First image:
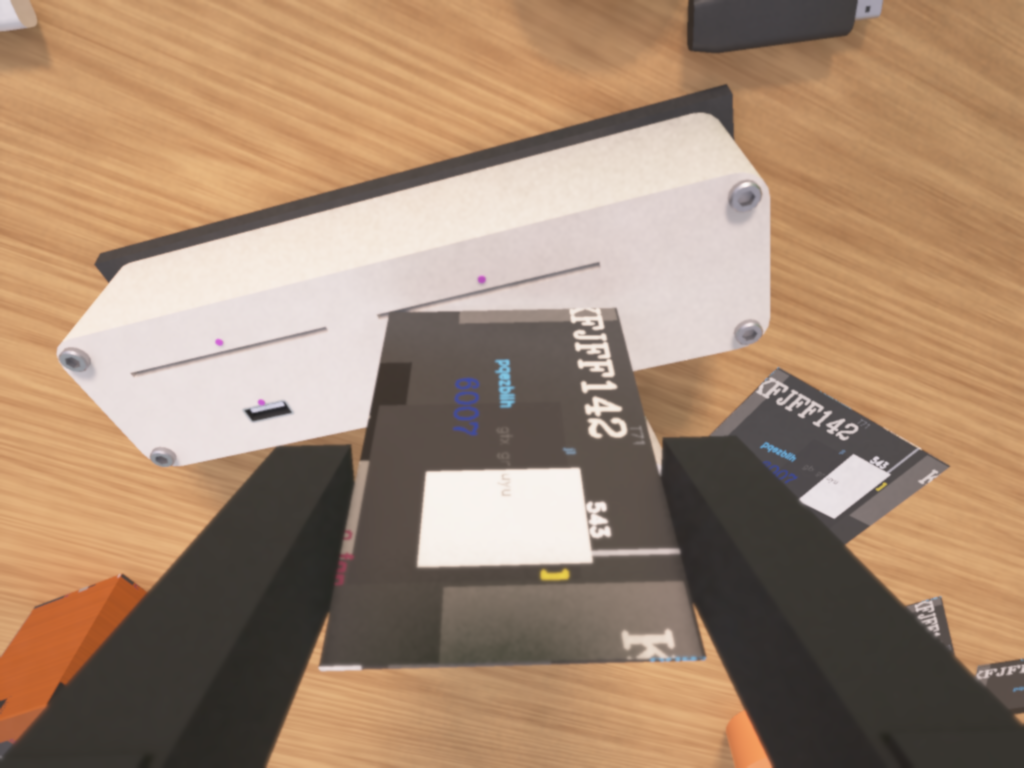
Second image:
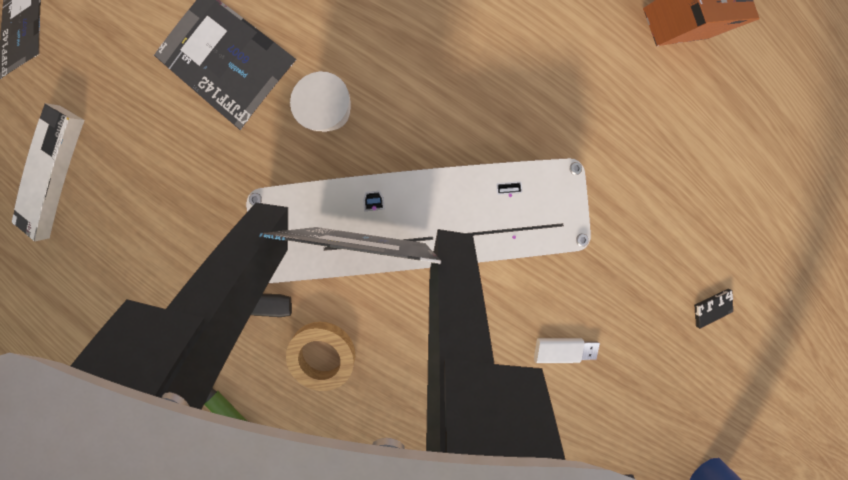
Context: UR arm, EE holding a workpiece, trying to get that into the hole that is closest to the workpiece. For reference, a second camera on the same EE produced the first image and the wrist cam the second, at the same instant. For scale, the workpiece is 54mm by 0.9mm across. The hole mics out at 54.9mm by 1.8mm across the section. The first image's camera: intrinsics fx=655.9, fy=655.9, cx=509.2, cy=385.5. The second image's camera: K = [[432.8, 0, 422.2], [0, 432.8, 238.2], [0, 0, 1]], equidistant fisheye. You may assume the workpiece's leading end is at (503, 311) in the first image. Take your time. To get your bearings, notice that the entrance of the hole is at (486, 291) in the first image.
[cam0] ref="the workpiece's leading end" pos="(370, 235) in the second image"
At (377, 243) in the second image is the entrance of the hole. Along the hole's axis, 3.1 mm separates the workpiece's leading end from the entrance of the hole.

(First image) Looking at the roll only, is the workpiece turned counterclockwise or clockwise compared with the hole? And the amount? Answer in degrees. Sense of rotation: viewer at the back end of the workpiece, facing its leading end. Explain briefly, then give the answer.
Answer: Across its leading end, its midline runs from (395, 313) to (610, 308)
Matched to the hole, that would run from (401, 334) to (609, 286)
So it's rolled about 14° clockwise
=> 14 deg clockwise
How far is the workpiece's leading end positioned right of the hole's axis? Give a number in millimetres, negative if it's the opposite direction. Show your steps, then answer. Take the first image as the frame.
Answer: Leading end at (503, 311), hole at (486, 291)
Gap along the axis ≈ 3.1 mm
Pushed straight in, it lands at (503, 303)
Its miss has a component of 16.8 px right
Scale that way ≈ 4.17 px/mm
Offset = 16.8 / 4.17 = 4.0 mm
=> +4.0
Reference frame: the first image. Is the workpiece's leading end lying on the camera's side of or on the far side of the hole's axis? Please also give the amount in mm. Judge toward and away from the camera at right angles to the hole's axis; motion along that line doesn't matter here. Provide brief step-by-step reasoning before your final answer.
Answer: Leading end at (503, 311), hole at (486, 291)
Gap along the axis ≈ 3.1 mm
Pushed straight in, it lands at (503, 303)
Its miss has a component of 11.9 px away from the camera
Scale that way ≈ 3.51 px/mm
Offset = 11.9 / 3.51 = 3.4 mm
=> 3.4 mm to the far side
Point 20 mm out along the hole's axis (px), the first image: (485, 343)
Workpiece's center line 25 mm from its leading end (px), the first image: (505, 379)
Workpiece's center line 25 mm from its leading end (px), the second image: (366, 238)
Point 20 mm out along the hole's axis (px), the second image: (375, 246)
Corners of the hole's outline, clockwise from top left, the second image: (324, 247), (432, 236), (432, 240), (324, 250)
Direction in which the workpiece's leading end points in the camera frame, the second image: [-0.04, -0.05, 1.00]
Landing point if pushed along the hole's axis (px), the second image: (370, 235)
